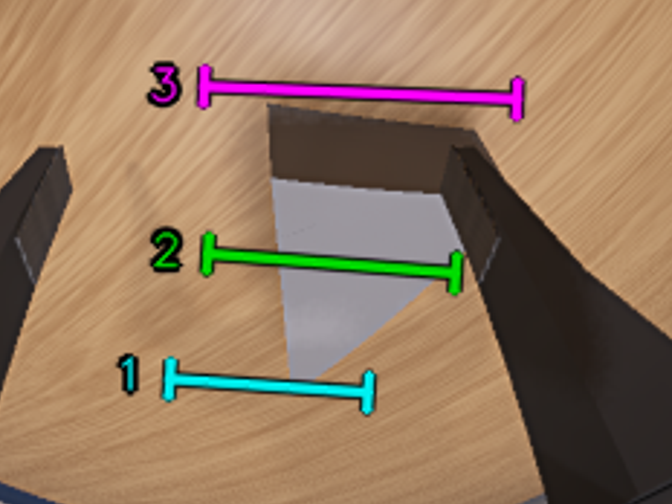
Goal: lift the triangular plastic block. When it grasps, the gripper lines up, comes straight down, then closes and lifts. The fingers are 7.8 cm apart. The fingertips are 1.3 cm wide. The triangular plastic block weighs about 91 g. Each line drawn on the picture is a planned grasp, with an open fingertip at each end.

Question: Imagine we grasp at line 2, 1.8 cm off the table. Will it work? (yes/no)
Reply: yes
